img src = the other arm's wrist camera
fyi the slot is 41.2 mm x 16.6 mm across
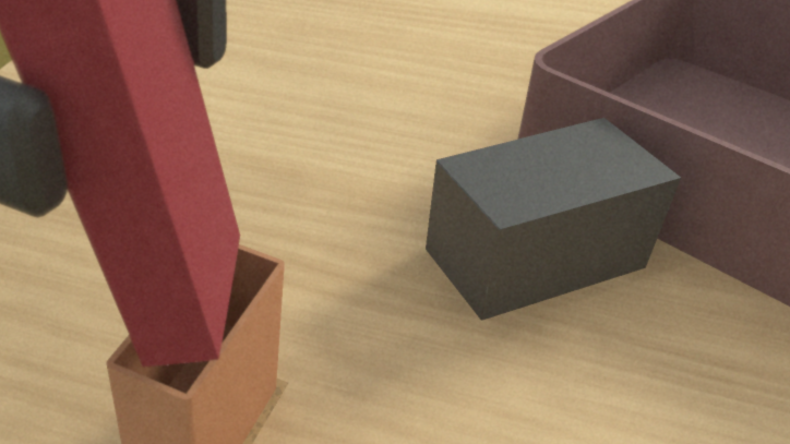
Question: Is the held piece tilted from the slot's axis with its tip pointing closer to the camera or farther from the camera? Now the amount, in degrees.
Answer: Closer, 8 deg

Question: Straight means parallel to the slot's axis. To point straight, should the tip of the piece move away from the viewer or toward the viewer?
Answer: away

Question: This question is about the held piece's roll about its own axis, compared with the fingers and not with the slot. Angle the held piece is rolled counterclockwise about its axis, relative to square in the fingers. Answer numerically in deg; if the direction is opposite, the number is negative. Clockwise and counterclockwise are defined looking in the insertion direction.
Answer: 23

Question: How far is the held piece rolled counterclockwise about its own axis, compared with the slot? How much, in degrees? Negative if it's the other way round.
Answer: 23

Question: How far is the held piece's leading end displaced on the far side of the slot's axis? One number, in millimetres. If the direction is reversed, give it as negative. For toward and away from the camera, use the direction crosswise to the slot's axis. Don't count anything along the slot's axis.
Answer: -3

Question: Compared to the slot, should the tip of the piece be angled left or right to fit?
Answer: Left.

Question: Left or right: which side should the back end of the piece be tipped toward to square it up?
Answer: Right

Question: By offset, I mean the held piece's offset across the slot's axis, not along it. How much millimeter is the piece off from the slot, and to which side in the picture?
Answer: 1 mm to the left

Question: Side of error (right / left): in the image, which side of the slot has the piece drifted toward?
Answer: Left

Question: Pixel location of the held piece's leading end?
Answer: (197, 298)

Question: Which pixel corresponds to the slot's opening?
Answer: (201, 309)

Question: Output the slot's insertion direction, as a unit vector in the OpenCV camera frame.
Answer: [-0.08, 0.70, 0.71]

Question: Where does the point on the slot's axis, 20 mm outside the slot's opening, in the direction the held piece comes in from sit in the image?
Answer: (198, 240)

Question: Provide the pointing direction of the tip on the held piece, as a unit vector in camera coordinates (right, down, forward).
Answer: [0.15, 0.77, 0.62]

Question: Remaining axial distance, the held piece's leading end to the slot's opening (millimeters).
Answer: 6 mm

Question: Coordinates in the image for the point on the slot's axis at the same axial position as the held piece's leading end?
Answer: (201, 289)

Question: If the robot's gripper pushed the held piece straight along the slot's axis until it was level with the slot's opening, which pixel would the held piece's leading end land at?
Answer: (198, 318)

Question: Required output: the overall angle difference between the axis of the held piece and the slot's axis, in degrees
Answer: 15 deg
